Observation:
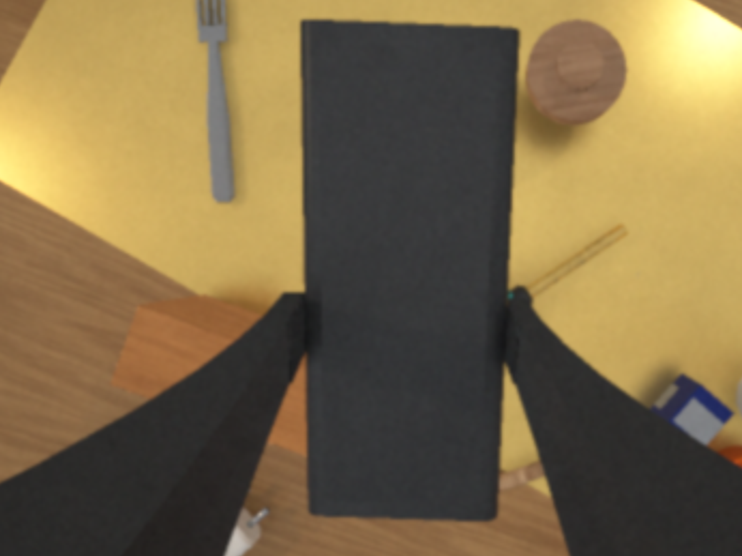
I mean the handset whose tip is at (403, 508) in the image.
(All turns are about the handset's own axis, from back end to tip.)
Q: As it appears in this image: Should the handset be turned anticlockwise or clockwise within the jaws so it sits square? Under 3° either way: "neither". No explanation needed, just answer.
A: anticlockwise
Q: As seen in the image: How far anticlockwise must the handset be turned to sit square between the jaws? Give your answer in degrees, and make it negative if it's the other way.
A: 6
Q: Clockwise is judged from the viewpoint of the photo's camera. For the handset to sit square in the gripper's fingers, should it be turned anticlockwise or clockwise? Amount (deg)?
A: 6° anticlockwise
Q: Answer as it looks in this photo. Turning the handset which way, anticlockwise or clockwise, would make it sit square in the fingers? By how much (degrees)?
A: 6° anticlockwise
